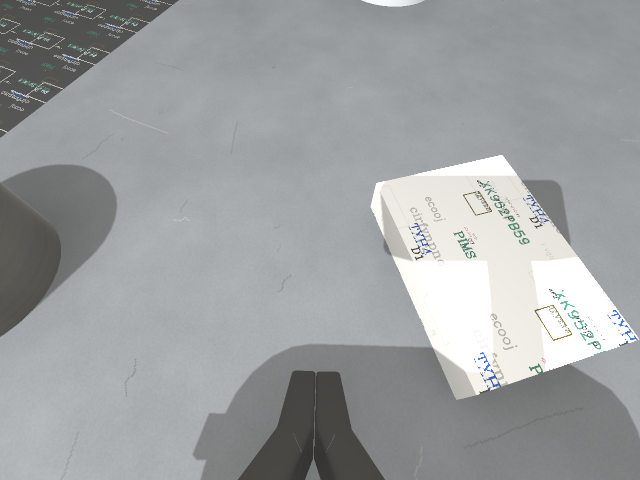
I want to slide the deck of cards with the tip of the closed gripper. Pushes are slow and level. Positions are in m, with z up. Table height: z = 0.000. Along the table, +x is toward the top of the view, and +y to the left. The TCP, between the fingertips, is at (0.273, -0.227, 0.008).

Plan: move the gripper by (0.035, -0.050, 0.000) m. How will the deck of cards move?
It slides along with almost no turn.

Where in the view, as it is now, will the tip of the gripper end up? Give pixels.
(449, 287)

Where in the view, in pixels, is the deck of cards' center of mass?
(482, 261)
